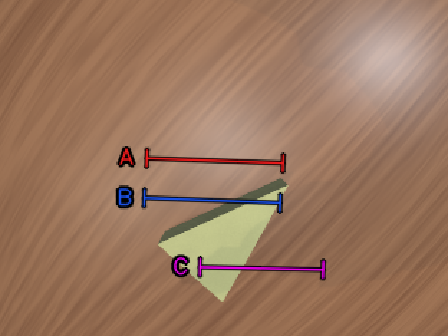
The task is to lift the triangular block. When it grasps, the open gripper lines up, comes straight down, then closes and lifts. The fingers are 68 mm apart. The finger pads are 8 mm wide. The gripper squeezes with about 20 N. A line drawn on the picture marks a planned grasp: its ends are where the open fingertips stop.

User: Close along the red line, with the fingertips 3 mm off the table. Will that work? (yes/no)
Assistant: no
